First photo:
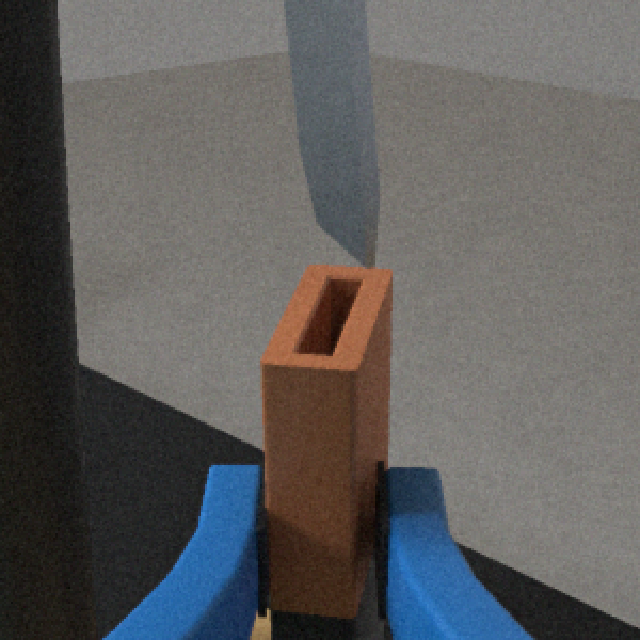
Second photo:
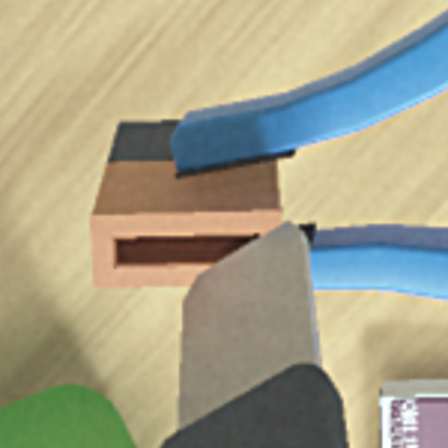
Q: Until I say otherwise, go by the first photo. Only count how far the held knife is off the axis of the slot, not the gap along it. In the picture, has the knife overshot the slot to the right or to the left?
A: It has overshot to the right.
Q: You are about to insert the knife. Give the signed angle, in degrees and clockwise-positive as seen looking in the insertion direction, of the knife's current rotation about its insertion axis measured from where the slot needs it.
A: -30.8°
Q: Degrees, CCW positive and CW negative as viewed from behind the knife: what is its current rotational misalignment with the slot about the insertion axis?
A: 30.8°
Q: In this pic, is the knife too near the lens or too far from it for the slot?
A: Too near
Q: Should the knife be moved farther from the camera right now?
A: Yes
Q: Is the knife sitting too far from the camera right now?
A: No
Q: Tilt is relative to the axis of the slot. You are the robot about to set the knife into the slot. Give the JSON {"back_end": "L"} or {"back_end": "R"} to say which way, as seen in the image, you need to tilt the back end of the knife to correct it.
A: {"back_end": "R"}
